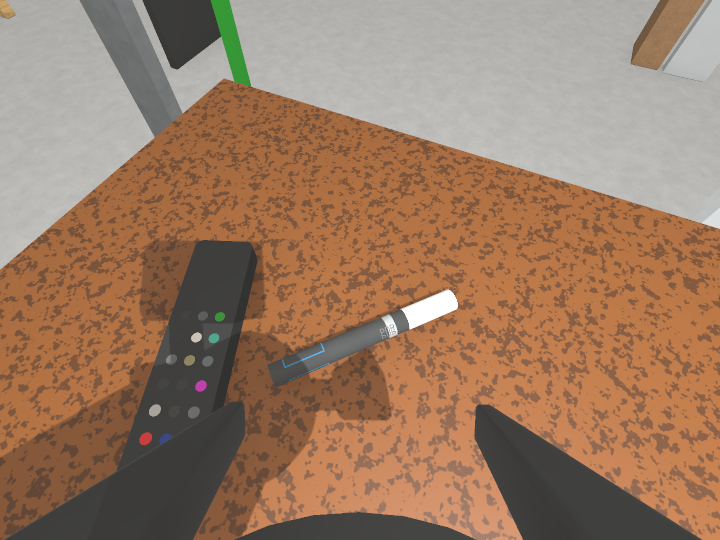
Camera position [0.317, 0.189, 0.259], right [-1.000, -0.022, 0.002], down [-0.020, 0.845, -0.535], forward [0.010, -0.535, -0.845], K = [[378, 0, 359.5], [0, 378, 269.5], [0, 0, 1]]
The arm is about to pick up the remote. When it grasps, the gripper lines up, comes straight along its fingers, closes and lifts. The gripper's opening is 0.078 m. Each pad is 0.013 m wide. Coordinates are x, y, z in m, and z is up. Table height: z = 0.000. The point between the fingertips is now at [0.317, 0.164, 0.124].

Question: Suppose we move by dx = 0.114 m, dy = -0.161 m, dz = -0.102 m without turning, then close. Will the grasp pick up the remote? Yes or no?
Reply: No

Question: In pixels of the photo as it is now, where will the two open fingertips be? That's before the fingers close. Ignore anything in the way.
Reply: [172, 227] and [270, 228]
